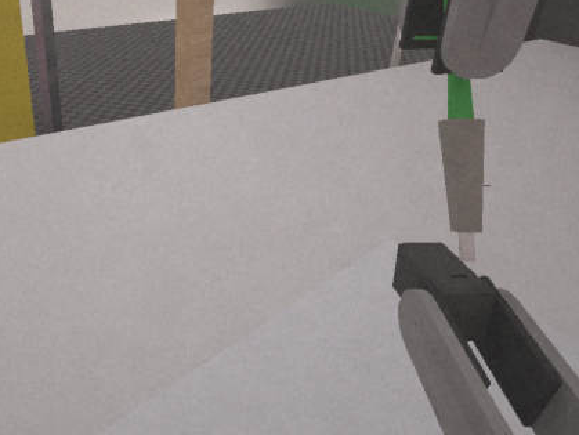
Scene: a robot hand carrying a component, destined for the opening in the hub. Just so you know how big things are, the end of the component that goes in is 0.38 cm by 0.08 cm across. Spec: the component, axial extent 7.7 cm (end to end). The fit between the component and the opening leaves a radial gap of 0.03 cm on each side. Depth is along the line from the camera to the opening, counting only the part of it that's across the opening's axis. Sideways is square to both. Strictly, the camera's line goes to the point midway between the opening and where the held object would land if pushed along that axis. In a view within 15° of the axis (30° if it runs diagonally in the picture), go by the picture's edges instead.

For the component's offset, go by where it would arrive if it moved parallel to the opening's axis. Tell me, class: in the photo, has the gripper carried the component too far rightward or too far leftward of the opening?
It has carried it too far rightward.
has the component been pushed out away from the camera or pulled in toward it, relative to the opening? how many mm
pulled in toward the camera, 2.5 mm
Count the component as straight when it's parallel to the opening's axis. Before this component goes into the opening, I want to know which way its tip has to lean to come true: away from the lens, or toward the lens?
Away from the lens
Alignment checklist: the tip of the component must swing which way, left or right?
left
